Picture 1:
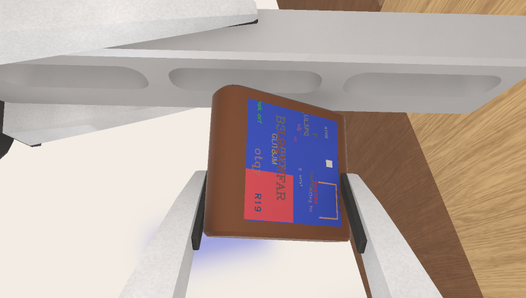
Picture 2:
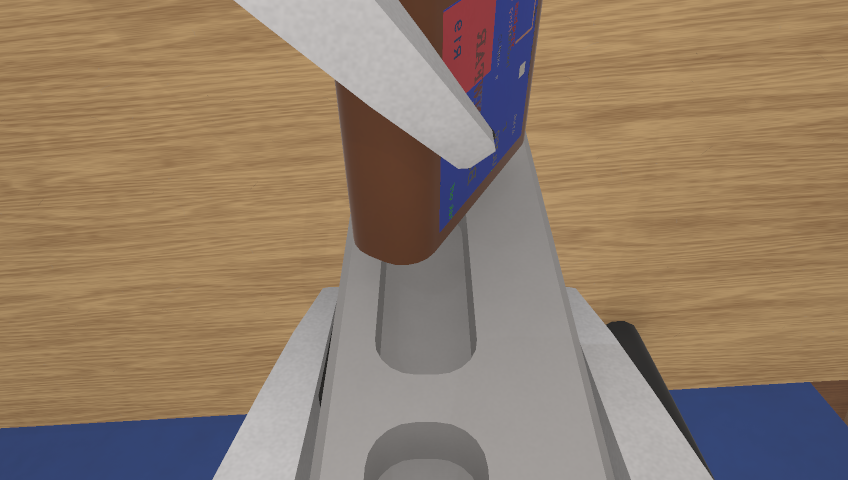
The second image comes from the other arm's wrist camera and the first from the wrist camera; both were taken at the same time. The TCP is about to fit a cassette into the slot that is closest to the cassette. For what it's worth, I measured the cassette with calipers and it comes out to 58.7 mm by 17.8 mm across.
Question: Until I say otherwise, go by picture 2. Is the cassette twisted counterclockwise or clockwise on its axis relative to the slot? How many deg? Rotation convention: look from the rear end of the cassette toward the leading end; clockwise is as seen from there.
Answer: clockwise, 30°

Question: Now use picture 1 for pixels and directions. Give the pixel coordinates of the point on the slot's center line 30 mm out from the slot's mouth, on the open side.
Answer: (242, 153)

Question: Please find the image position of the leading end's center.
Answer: (282, 106)

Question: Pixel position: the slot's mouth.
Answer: (245, 81)

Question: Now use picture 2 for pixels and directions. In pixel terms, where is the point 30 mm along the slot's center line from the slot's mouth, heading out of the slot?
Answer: (426, 138)

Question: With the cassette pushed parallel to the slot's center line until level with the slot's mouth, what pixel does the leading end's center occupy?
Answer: (446, 213)

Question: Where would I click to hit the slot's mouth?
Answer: (425, 257)

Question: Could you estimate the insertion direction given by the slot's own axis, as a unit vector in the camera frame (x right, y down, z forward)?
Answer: [0.00, 0.74, 0.67]

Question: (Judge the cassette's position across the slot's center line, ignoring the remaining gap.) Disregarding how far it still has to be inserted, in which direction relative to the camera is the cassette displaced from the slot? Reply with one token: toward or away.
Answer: away

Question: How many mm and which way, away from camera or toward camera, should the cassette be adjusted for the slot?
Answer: 15.4 mm toward the camera.

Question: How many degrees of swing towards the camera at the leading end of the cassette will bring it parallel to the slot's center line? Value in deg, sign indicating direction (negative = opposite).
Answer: 0

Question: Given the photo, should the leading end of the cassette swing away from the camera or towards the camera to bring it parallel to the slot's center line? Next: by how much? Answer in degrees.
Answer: 0°

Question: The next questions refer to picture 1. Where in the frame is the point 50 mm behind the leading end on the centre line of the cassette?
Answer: (282, 233)

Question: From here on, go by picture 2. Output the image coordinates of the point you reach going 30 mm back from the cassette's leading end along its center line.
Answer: (451, 59)

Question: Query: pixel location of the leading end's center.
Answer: (447, 185)

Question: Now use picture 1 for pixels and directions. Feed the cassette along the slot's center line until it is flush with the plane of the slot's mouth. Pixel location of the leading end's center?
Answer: (282, 88)

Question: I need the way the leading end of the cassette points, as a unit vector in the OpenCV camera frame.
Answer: [0.02, -0.96, 0.29]

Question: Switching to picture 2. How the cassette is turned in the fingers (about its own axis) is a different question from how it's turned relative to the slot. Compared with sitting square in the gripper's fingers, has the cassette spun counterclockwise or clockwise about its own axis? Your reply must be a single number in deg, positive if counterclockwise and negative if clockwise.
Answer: -30
